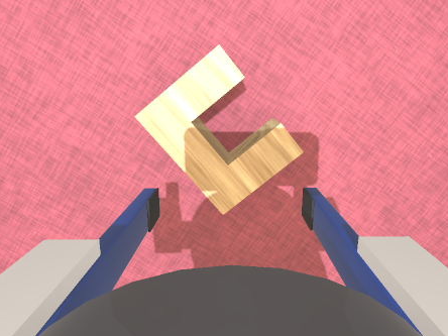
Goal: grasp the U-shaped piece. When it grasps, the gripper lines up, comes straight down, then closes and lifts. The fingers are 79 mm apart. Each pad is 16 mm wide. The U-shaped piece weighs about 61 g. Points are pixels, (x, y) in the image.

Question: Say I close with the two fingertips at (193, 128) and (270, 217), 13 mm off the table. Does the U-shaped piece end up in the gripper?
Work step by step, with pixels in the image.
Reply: Way in: a finger hits the U-shaped piece at (176, 140).
Answer: No.
